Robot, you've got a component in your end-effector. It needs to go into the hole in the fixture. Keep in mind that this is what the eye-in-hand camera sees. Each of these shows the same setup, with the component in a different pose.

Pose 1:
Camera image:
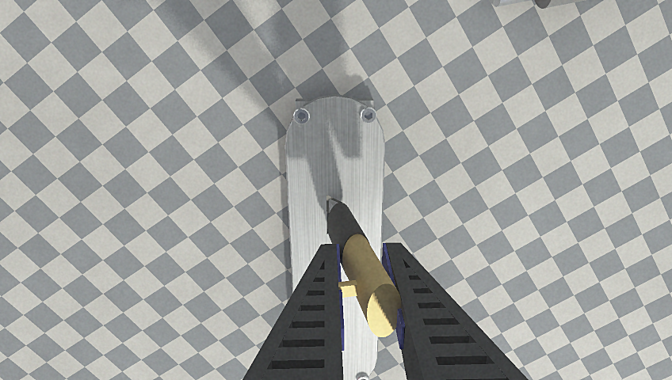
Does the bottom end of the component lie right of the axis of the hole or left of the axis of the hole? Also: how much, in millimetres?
0.0 mm
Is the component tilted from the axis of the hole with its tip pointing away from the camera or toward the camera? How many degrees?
1° away
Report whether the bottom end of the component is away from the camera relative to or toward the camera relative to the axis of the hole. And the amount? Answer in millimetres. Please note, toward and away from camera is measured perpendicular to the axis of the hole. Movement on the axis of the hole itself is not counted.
0.2 mm toward
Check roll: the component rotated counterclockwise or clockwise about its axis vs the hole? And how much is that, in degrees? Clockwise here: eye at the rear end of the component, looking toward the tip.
0°

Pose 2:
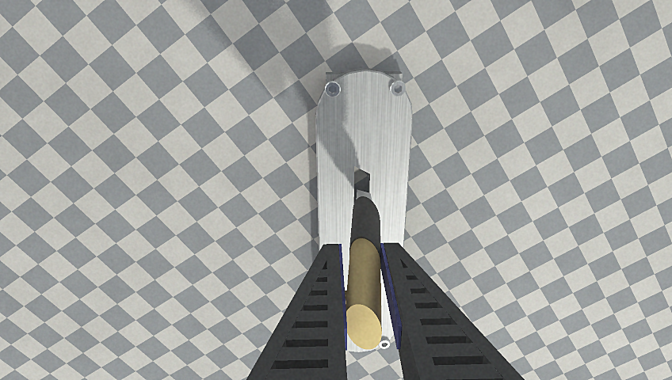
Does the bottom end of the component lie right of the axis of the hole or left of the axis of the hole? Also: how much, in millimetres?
0.5 mm right
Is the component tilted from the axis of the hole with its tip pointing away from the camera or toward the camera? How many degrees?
2° toward
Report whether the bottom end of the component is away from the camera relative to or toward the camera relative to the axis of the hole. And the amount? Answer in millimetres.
2.6 mm away
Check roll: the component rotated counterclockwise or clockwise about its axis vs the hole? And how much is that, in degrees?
13° counterclockwise

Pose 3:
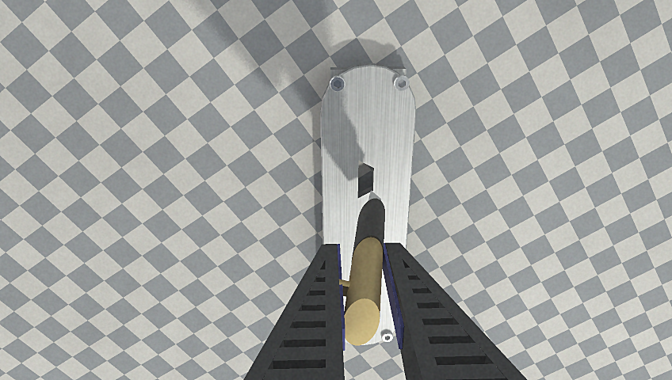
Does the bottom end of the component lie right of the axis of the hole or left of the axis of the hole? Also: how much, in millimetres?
0.3 mm right
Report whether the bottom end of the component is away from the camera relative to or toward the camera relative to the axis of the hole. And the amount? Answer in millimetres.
4.8 mm away
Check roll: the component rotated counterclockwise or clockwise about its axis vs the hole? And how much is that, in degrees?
12° clockwise

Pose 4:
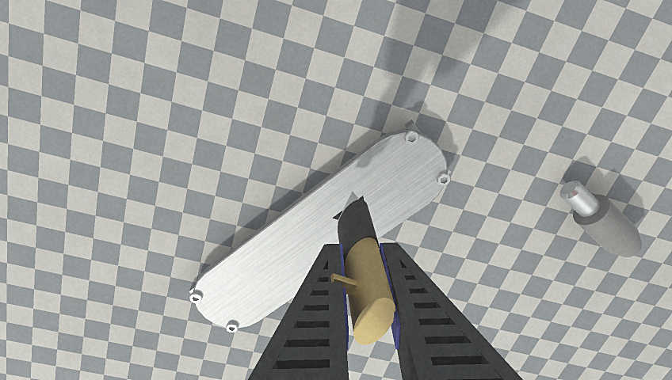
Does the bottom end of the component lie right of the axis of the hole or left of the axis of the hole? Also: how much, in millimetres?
0.4 mm left
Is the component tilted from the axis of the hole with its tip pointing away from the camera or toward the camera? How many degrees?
0°
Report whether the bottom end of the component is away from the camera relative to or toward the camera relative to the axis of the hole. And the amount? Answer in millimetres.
9.4 mm toward
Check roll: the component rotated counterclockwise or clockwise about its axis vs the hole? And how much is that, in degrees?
28° counterclockwise

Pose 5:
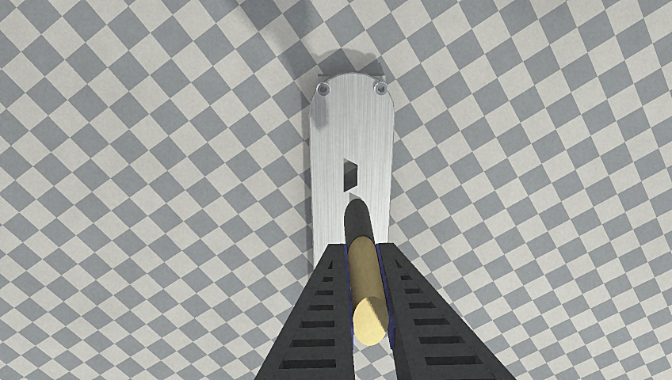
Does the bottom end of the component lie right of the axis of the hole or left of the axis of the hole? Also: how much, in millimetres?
0.0 mm
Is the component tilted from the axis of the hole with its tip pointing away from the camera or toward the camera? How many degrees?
0°
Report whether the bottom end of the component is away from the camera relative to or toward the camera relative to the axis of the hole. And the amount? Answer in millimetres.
0.0 mm
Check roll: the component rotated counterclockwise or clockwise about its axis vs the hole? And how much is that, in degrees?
0°

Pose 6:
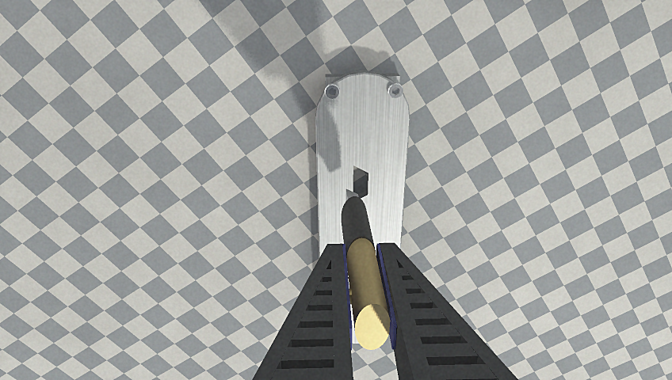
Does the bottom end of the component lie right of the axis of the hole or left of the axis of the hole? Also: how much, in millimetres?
4.0 mm left
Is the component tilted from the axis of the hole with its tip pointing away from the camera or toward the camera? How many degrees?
2° toward
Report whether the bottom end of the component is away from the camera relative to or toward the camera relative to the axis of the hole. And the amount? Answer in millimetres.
0.1 mm away
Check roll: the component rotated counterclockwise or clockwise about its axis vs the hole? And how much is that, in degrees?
0°
